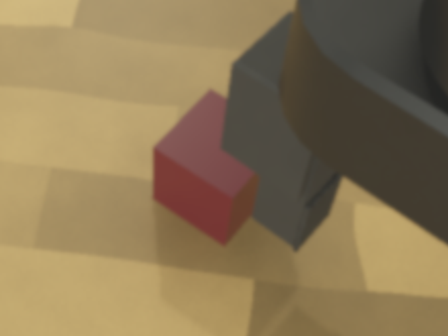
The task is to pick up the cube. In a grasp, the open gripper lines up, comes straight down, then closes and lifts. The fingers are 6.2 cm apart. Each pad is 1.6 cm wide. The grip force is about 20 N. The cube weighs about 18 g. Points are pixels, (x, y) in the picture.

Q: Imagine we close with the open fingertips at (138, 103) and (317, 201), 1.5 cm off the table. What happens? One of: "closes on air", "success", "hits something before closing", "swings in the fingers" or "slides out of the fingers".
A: success
